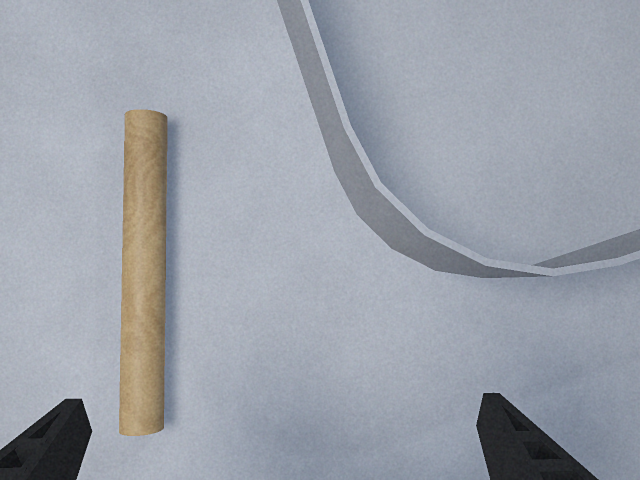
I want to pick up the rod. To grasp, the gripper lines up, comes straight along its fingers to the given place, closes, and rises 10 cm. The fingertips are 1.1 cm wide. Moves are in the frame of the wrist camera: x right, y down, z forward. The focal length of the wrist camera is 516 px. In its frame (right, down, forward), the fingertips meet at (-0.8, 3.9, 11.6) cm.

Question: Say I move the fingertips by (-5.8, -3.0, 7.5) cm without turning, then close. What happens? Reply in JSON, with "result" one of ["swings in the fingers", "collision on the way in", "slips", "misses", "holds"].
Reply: {"result": "slips"}
